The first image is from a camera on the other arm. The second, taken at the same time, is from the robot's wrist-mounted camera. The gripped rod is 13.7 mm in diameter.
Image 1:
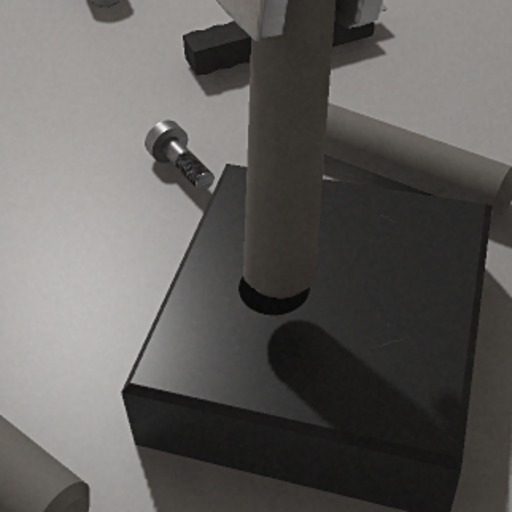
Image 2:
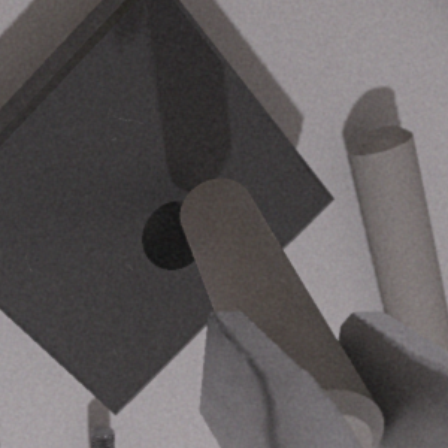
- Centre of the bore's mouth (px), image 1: (274, 287)
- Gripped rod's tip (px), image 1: (278, 284)
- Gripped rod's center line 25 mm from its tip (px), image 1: (285, 164)
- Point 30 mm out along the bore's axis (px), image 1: (270, 180)
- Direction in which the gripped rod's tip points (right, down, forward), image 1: [-0.03, 0.91, 0.41]
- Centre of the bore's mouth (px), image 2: (175, 236)
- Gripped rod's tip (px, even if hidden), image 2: (214, 207)
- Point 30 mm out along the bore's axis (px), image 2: (246, 270)
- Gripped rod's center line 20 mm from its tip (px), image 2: (237, 255)
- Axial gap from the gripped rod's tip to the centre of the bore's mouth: 10 mm
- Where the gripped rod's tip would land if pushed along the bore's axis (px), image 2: (191, 199)
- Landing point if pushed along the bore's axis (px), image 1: (279, 317)

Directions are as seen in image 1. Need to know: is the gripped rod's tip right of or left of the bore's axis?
Right

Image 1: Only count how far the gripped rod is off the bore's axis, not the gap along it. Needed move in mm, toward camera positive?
-8 mm

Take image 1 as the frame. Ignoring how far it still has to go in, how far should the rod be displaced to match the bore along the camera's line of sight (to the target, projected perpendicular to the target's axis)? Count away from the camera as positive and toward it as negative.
+8 mm

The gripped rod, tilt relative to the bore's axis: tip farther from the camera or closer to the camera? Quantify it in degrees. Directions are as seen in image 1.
19° closer

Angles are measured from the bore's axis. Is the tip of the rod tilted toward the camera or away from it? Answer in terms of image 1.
toward

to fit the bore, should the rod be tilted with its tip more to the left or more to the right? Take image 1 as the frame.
right
